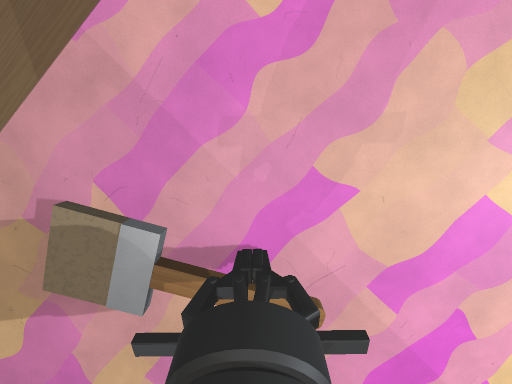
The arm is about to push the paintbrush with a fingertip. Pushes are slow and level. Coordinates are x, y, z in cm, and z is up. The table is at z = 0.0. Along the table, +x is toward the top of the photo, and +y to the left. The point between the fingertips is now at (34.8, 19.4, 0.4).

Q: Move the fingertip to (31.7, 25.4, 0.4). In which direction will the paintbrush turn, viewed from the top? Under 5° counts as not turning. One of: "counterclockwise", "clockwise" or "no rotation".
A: clockwise
